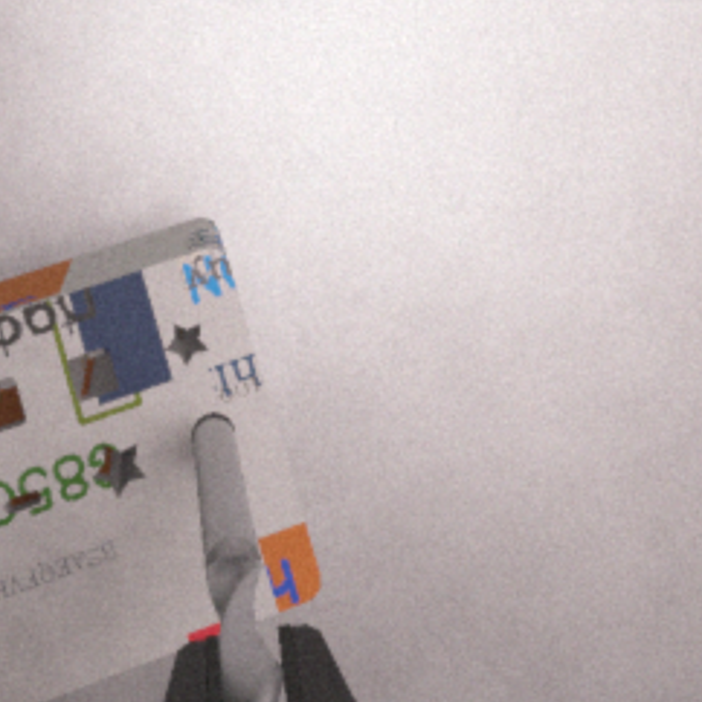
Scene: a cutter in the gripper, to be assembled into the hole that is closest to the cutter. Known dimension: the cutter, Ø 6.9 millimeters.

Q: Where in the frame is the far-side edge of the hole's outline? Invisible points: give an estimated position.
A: (216, 457)

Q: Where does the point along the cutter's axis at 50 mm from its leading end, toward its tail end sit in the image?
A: (249, 669)

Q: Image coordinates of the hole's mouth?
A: (213, 435)

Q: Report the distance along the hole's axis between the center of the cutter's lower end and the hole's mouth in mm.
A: 1.1 mm

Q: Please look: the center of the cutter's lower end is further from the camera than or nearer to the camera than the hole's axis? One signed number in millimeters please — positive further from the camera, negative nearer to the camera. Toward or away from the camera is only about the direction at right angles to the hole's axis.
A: 0.0

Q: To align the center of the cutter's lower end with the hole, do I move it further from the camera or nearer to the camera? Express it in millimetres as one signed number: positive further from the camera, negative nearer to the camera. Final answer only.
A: 0.0

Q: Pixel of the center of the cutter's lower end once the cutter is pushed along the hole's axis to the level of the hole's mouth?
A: (213, 435)

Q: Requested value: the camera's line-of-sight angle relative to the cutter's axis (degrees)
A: 24.9°

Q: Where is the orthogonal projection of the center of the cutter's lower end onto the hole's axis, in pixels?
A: (213, 438)

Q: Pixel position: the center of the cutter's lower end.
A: (213, 438)
